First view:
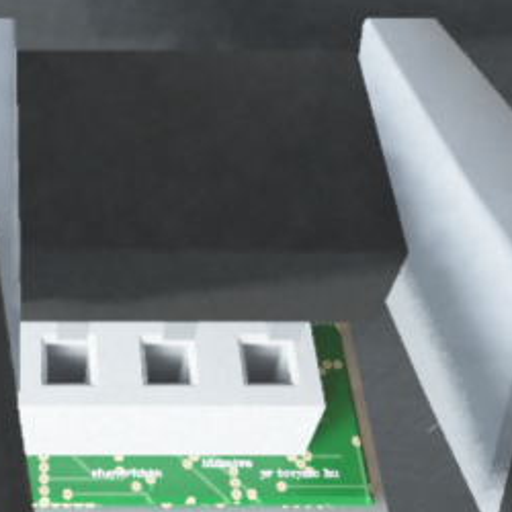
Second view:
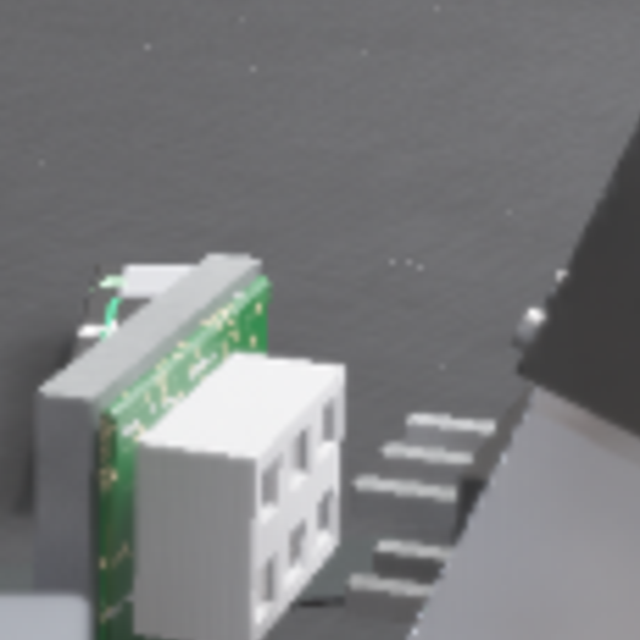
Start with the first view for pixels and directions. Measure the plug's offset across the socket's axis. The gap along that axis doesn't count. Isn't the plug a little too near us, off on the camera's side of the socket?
Yes

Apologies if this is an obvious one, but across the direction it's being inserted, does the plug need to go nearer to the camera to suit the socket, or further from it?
further

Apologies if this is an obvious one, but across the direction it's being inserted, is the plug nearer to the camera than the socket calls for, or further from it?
nearer
